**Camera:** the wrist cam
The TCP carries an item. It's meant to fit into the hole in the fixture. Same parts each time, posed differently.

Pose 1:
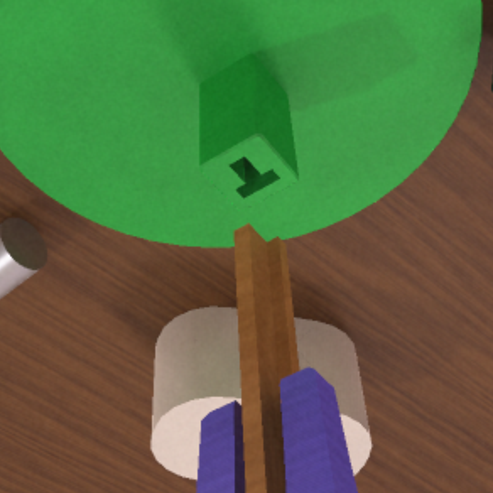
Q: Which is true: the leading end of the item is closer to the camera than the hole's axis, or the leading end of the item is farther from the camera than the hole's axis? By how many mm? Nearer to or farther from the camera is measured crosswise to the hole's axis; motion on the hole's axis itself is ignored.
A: 0.0 mm

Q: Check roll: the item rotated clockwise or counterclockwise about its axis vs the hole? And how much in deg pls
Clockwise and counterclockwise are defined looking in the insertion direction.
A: 0°

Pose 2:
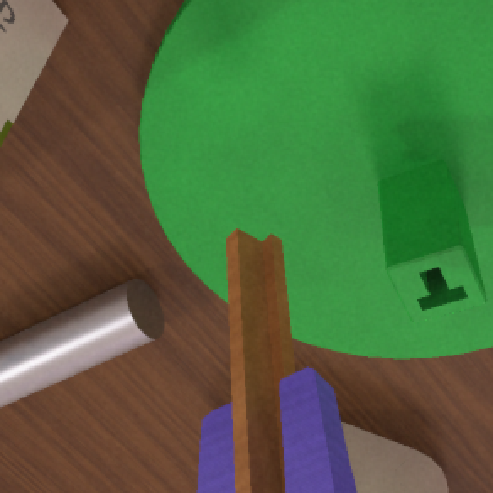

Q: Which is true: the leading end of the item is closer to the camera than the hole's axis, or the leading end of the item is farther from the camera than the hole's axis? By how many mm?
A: 11.1 mm closer

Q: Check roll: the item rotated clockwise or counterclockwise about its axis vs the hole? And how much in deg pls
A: 27° counterclockwise

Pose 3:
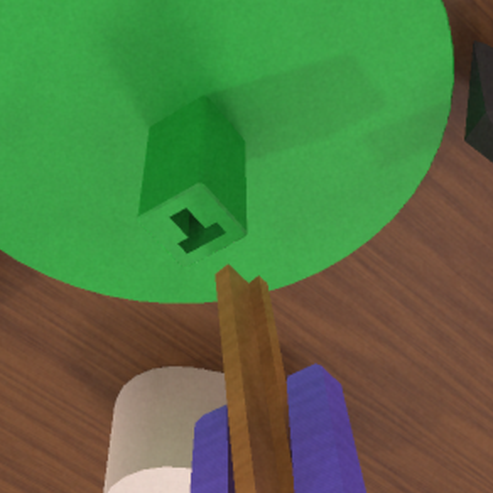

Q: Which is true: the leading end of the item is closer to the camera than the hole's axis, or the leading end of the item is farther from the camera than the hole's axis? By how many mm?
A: 10.7 mm farther

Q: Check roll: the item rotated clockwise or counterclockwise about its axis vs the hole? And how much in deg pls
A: 6° counterclockwise

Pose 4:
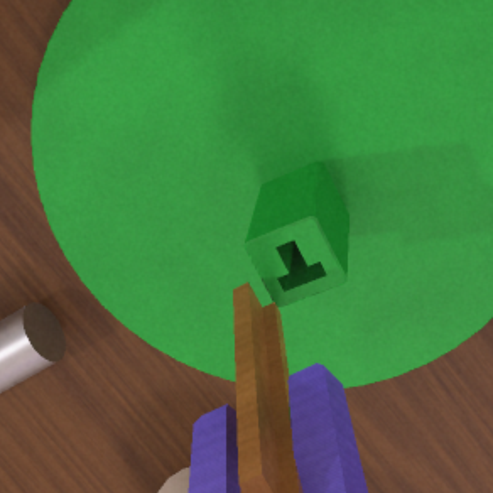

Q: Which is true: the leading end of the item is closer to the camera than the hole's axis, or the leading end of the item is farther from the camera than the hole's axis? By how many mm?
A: 8.4 mm farther

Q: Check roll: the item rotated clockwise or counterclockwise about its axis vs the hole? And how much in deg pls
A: 1° counterclockwise

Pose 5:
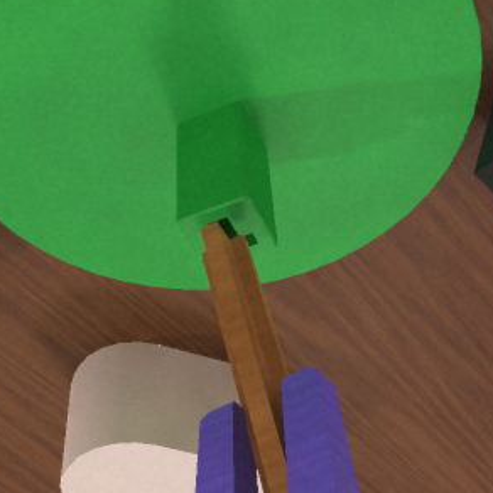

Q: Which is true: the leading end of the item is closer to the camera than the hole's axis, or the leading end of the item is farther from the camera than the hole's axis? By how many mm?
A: 3.1 mm closer

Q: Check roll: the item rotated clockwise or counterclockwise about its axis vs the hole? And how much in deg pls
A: 0°

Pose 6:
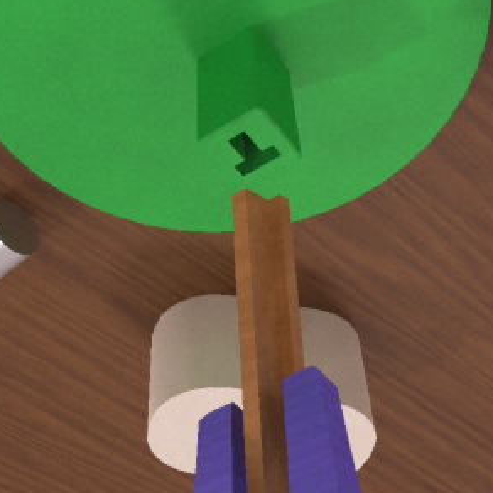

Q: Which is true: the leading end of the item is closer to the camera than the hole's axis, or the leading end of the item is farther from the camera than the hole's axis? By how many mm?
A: 1.9 mm closer

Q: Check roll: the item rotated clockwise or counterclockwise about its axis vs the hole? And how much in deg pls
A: 10° counterclockwise

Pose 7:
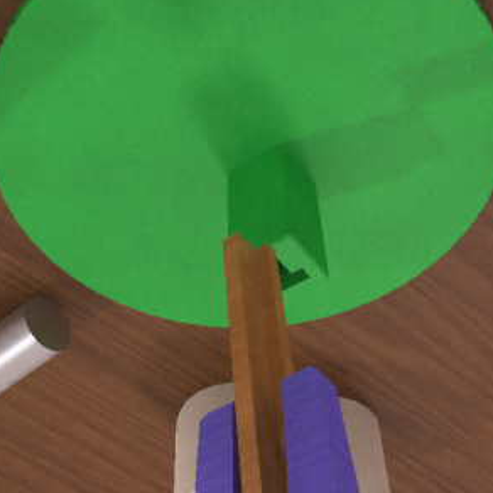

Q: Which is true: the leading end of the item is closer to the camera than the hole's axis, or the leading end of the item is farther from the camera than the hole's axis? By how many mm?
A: 11.4 mm closer

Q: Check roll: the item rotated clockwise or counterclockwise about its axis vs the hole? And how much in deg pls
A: 5° counterclockwise

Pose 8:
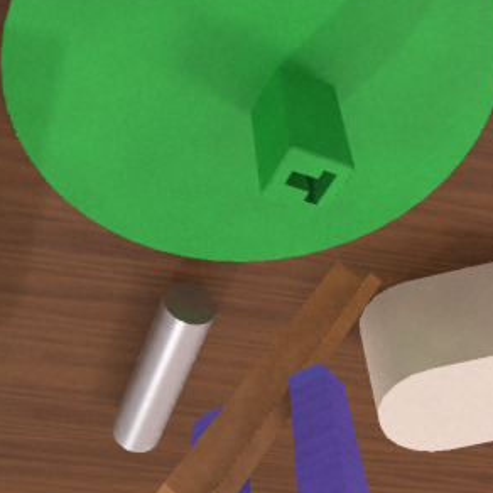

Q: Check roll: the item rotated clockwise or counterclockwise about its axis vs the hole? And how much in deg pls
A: 0°
